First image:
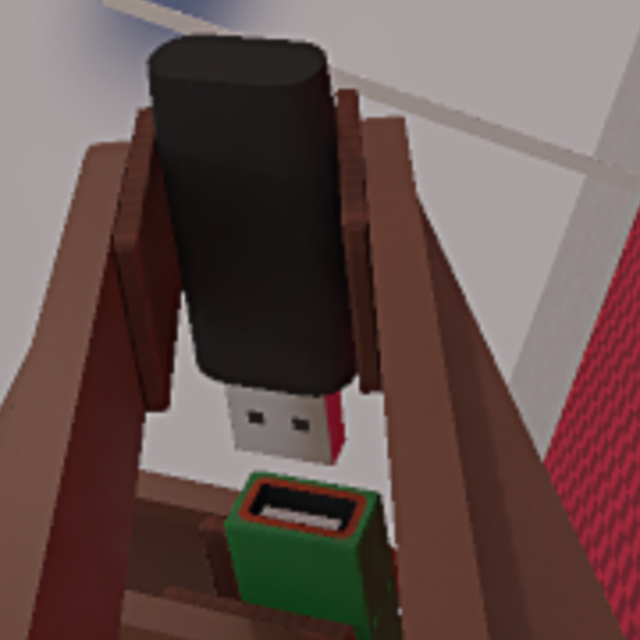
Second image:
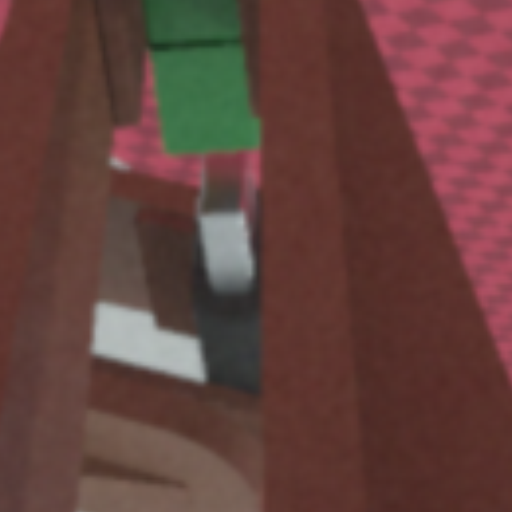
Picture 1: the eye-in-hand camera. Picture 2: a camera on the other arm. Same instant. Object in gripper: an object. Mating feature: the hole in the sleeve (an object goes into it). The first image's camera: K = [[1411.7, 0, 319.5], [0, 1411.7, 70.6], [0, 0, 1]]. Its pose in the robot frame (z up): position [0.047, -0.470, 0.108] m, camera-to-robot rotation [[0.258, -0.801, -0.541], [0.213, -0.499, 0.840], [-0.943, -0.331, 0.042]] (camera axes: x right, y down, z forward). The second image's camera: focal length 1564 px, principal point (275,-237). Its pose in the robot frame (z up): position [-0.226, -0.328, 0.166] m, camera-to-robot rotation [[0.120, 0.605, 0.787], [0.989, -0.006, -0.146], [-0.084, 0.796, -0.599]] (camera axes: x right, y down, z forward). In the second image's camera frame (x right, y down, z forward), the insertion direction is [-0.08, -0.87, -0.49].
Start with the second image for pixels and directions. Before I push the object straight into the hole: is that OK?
Yes. It's lined up and straight, so guide it straight in.

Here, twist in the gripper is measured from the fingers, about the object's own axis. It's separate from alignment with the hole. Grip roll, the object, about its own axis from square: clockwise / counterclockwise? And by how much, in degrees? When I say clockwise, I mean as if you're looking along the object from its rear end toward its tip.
clockwise, 20°
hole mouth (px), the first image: (302,507)
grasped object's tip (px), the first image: (290,445)
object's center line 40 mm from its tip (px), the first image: (248,146)
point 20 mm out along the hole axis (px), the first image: (276,376)
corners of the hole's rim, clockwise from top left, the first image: (262,483), (359,500), (345,532), (246,513)
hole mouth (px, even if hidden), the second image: (214,95)
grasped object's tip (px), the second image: (223,168)
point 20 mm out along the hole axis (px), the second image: (232,240)
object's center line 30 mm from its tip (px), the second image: (252,359)
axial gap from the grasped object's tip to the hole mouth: 9.8 mm
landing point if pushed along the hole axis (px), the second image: (213,95)
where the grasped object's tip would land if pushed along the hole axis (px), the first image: (302,507)
